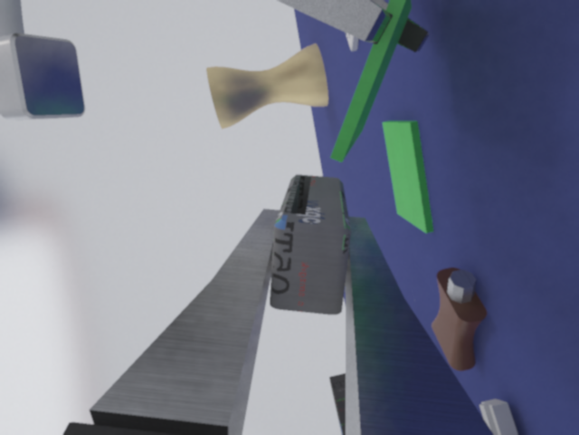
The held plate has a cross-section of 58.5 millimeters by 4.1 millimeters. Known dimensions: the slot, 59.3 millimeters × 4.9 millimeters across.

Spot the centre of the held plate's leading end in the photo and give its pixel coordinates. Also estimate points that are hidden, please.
(348, 142)

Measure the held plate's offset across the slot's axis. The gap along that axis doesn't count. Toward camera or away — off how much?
8 mm away from the camera.

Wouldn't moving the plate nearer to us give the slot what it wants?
Yes

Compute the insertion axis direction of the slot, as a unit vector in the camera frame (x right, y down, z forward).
[-0.07, 0.95, 0.30]

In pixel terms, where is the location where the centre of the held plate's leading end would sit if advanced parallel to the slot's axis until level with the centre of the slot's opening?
(343, 190)

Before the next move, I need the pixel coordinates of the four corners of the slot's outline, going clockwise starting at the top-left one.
(300, 175), (311, 176), (305, 214), (290, 213)

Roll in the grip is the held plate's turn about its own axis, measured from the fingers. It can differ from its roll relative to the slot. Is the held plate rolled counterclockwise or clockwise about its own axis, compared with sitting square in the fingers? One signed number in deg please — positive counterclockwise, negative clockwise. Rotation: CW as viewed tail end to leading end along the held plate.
10.8

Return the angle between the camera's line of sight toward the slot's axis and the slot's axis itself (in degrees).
76.2

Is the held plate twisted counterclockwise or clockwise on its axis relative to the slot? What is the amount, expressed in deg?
9.6° clockwise

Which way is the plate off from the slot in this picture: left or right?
right

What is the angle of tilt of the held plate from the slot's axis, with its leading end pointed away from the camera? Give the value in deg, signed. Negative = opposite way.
7.3

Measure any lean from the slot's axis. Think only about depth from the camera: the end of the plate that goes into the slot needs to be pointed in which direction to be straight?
Toward the camera

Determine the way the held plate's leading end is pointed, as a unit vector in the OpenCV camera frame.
[-0.31, 0.85, 0.42]

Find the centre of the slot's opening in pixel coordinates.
(302, 191)

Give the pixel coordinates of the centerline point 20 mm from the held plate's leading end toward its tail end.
(368, 90)
